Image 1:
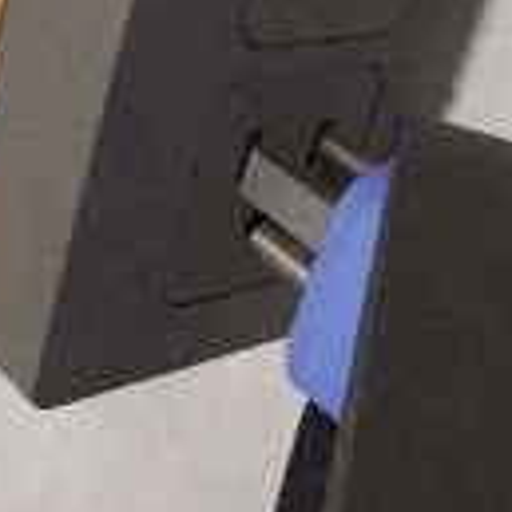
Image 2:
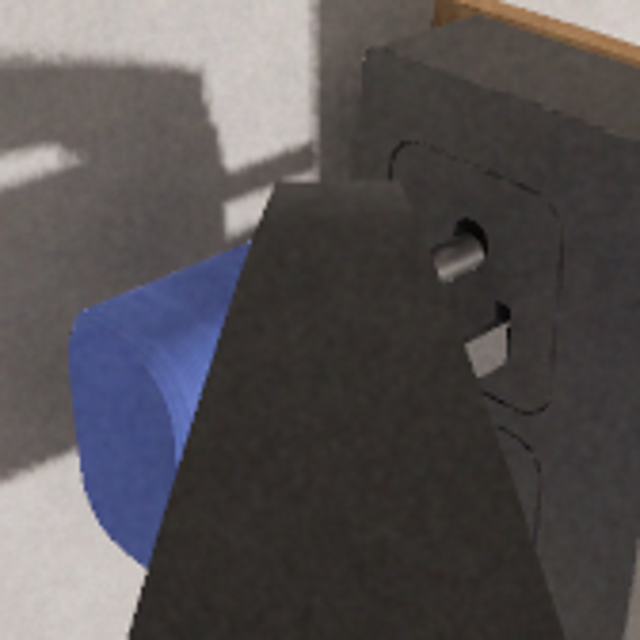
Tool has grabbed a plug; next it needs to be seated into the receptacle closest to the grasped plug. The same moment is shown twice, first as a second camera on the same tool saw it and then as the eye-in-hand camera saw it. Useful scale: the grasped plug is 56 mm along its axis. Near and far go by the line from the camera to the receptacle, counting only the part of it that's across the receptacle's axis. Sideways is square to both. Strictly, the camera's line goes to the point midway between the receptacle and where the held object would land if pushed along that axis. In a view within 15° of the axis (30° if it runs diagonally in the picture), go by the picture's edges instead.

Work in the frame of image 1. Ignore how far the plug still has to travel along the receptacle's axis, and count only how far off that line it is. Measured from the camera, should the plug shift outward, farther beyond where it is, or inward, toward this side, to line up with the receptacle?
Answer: Outward
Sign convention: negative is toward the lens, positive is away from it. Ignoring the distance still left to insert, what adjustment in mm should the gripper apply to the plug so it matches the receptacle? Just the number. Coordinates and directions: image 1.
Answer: 2
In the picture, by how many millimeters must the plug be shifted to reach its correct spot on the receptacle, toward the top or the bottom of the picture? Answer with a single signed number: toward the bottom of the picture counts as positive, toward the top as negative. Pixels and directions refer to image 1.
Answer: -1 mm
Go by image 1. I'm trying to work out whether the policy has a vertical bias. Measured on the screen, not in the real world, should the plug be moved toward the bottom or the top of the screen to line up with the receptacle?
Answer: Top
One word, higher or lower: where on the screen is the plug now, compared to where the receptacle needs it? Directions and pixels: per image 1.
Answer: lower
